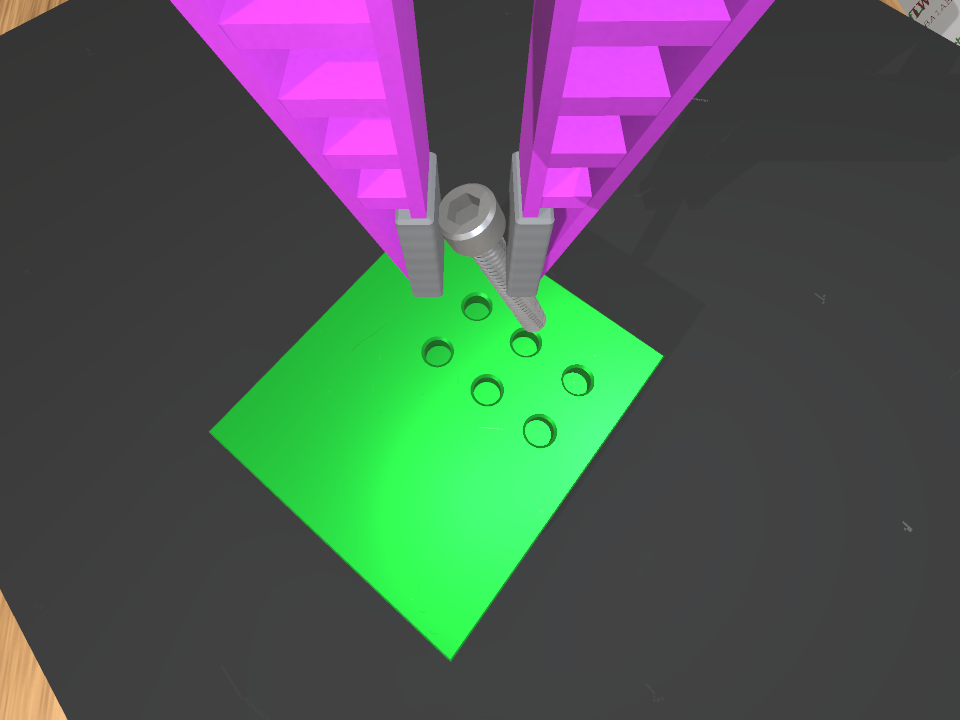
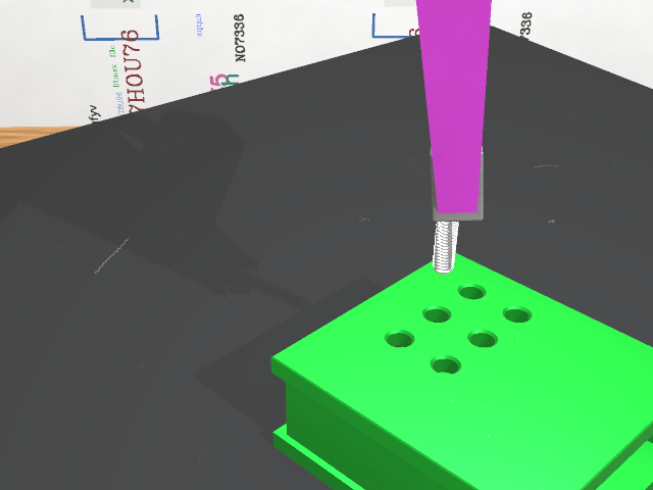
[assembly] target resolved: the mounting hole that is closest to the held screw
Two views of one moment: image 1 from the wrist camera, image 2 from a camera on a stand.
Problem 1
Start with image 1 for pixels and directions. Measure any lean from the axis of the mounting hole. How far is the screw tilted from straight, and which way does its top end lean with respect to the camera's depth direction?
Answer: 7 degrees, top end toward the camera
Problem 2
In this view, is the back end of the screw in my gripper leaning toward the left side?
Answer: Yes
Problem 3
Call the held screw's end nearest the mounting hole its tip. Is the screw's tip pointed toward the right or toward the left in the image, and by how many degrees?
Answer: Toward the right, 19°
